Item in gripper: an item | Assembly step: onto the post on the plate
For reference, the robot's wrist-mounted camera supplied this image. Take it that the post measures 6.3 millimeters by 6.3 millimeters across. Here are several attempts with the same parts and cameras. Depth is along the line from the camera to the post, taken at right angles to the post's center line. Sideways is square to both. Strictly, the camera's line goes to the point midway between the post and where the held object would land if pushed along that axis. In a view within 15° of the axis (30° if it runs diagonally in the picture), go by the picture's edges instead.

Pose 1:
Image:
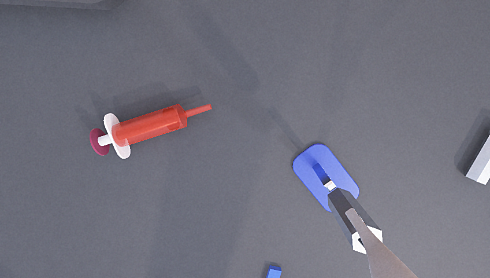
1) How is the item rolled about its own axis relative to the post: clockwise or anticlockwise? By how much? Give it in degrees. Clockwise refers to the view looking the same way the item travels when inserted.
0°
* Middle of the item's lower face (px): (338, 198)
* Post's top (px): (330, 187)
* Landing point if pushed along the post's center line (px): (330, 187)
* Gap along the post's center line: 17.6 mm

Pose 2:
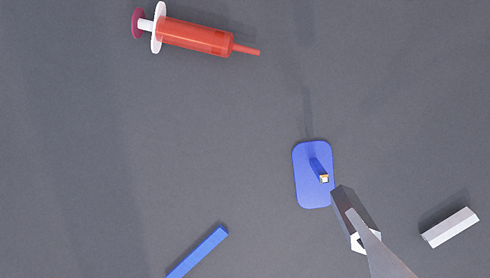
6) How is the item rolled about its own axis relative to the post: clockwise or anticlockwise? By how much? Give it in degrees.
32° anticlockwise
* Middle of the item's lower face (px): (341, 195)
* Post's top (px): (324, 179)
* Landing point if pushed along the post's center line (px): (330, 178)
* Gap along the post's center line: 26.2 mm

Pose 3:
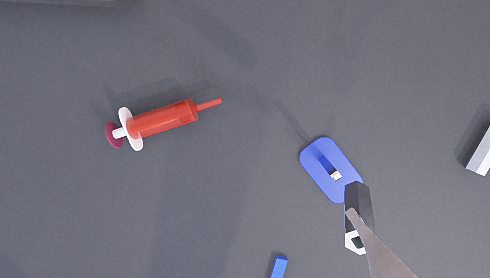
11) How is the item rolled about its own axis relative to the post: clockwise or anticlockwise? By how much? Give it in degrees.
4° clockwise
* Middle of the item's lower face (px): (356, 191)
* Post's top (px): (336, 177)
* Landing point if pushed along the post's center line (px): (341, 174)
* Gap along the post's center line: 29.0 mm

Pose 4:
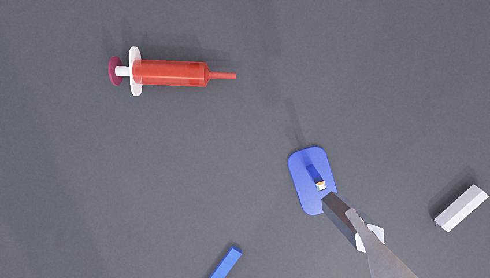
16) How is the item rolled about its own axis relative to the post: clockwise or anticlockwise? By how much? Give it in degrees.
20° anticlockwise
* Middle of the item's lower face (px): (332, 202)
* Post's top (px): (321, 187)
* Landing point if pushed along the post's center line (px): (321, 185)
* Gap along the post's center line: 27.1 mm

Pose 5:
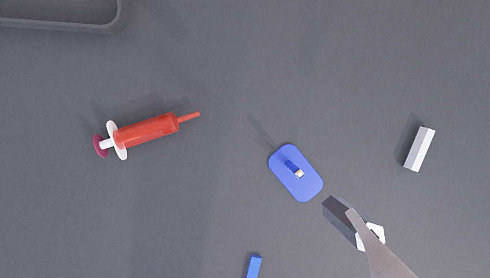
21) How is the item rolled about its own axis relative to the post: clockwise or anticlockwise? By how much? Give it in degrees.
1° anticlockwise
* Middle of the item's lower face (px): (332, 206)
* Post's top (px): (300, 174)
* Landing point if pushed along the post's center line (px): (301, 177)
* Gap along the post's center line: 64.8 mm

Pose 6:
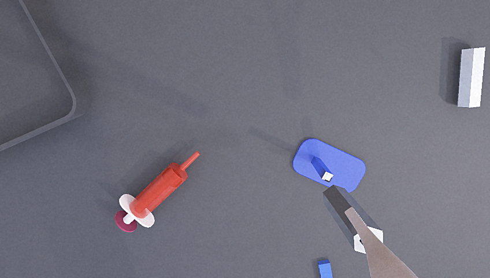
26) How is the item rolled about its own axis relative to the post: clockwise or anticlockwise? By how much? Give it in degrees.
26° clockwise
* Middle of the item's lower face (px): (334, 195)
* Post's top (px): (328, 177)
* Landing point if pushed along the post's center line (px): (322, 178)
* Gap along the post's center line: 28.8 mm

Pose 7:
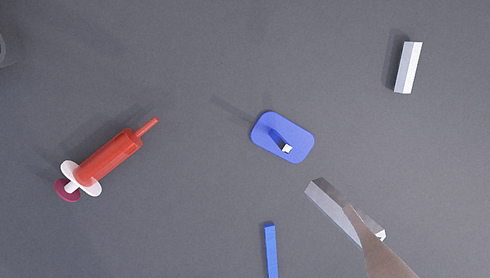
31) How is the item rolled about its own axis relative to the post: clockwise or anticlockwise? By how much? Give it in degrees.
3° anticlockwise
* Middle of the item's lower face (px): (314, 187)
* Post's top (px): (287, 149)
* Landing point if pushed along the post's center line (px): (283, 151)
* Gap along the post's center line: 53.5 mm

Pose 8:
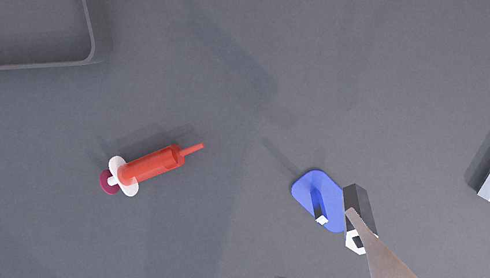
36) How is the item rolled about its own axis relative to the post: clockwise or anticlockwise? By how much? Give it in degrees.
14° clockwise
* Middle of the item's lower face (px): (353, 194)
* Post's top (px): (322, 221)
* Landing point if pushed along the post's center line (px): (349, 186)
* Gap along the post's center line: 10.3 mm
